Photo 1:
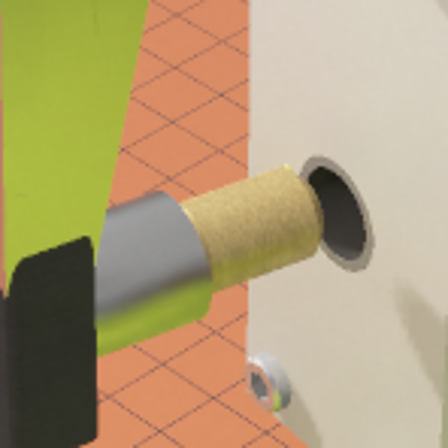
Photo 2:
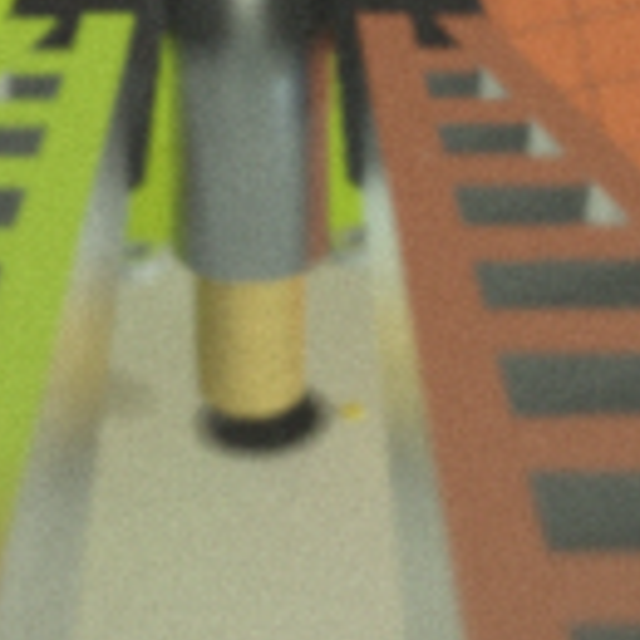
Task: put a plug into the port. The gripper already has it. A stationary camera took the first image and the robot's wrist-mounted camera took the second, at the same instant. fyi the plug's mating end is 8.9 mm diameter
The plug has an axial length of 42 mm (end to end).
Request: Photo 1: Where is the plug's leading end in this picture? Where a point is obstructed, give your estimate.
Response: x=306, y=208

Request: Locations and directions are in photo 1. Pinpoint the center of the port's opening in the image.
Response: x=336, y=213

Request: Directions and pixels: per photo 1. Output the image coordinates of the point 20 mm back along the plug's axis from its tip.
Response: x=119, y=276

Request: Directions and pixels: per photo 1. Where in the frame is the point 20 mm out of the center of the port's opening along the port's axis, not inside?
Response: x=160, y=289

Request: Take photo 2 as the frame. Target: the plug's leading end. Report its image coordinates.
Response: x=250, y=396

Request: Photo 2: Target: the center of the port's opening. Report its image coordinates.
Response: x=262, y=418

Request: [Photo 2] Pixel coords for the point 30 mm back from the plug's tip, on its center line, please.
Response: x=249, y=55

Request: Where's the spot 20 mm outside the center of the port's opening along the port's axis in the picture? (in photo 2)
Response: x=244, y=203

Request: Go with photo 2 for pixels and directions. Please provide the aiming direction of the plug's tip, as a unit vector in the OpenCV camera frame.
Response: [0.00, 0.95, 0.31]

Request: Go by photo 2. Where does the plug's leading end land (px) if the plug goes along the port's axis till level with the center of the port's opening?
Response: x=254, y=439

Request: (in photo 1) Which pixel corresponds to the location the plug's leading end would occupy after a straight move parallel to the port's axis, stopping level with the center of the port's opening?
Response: x=341, y=193

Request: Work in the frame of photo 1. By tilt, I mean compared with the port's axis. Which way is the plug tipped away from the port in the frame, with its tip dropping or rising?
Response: dropping

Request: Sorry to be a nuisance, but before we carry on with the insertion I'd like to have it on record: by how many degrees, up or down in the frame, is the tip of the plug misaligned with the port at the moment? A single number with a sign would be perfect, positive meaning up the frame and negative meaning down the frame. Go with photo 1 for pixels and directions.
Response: -3°

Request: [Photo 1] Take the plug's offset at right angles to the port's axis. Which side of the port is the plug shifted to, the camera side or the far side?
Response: The camera side, 2 mm.

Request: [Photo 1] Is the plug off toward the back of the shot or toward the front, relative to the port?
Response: Toward the front

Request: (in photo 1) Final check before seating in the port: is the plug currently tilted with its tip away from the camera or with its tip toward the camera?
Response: It is tilted with its tip 3° toward the camera.

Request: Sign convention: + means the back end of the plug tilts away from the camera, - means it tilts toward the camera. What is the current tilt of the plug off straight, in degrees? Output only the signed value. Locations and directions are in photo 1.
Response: +3

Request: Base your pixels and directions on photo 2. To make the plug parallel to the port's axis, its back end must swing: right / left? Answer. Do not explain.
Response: Left

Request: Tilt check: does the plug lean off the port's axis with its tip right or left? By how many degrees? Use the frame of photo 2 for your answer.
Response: Left, 4°

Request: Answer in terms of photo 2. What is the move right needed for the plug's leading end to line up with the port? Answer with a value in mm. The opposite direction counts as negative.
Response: +1

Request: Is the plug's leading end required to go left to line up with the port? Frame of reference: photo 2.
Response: No

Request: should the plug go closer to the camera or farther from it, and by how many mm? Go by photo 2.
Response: farther from the camera, 3 mm

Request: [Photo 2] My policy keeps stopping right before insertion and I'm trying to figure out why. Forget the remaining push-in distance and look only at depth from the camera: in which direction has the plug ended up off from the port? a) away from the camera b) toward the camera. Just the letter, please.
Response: b
